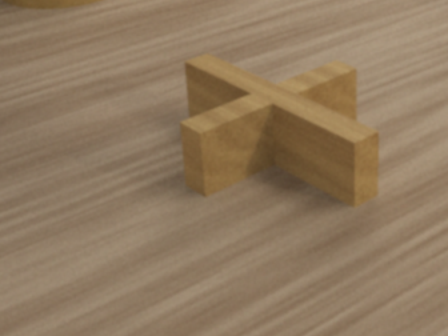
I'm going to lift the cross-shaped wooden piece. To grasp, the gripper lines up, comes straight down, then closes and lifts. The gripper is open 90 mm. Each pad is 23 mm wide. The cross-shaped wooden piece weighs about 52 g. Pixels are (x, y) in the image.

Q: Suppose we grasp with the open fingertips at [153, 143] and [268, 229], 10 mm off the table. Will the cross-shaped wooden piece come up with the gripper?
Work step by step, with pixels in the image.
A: Way in: clear.
The fingers overlap it by 21 mm from their tips.
Width at the pads: 14 mm
Once gripped, the pads press on it about 5° from head-on.
Weight: about 52 g
Center of mass: [275, 124], 43 mm horizontally from the middle of where it's gripped
The pads can hold that.
Answer: Yes.
